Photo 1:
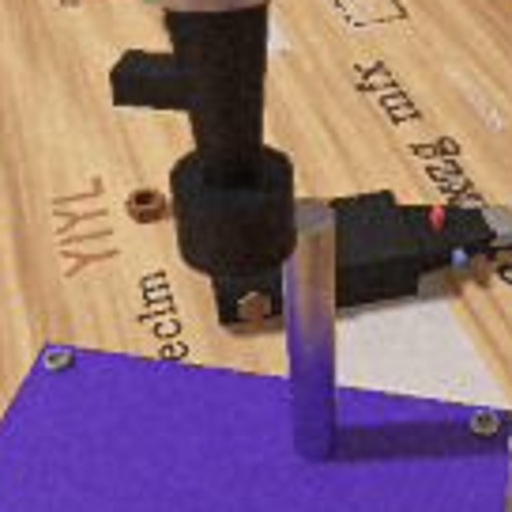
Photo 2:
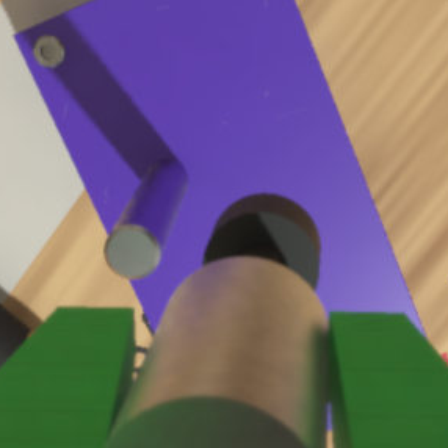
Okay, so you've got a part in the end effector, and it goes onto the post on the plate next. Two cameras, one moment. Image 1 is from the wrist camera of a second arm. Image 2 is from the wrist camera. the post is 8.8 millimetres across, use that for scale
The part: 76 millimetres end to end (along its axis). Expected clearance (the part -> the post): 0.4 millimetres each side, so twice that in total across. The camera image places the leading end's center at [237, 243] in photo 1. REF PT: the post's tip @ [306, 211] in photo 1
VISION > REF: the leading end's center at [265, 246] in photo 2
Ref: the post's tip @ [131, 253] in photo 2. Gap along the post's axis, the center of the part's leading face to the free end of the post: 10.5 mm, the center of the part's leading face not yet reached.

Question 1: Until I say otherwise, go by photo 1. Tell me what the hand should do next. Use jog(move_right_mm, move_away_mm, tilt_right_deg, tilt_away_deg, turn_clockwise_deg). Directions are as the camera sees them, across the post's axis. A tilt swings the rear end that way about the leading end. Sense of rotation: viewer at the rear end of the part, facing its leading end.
jog(10.2, 18.7, 0, -3, 0)
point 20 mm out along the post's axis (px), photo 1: [301, 102]
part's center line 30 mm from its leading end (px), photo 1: [219, 36]
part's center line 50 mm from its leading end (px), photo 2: [235, 381]
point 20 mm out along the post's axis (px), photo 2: [113, 290]
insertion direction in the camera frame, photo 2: [0.00, -0.33, 0.94]
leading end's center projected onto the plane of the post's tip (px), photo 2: [266, 229]
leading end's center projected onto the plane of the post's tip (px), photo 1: [243, 299]
